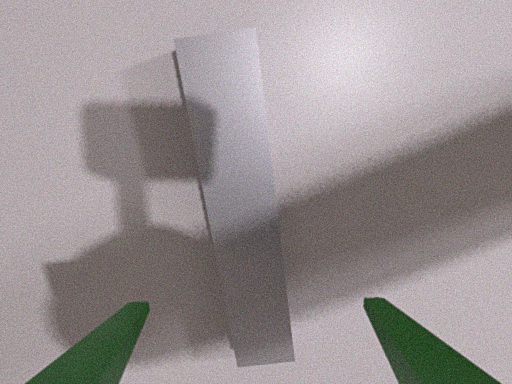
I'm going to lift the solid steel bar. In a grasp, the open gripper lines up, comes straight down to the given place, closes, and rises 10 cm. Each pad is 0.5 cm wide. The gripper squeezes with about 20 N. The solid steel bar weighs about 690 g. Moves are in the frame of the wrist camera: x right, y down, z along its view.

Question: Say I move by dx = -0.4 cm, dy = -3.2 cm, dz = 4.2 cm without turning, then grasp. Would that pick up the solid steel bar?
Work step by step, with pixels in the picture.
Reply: Open fingertips: [171, 210] and [324, 207]
Their height above the table: 0.5 cm
Way in: clear.
The fingers overlap it by 1.1 cm from their tips.
Width at the pads: 3.3 cm
Once gripped, the pads press on it about 5° from head-on.
Weight: about 690 g
Center of mass: [245, 221], 0.6 cm horizontally from the middle of where it's gripped
The pads can hold that.
Answer: Yes

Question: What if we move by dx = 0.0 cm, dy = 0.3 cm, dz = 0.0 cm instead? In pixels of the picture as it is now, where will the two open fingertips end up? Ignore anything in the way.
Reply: [148, 315] and [362, 311]

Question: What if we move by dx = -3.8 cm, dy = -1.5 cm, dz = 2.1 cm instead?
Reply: [79, 250] and [258, 247]
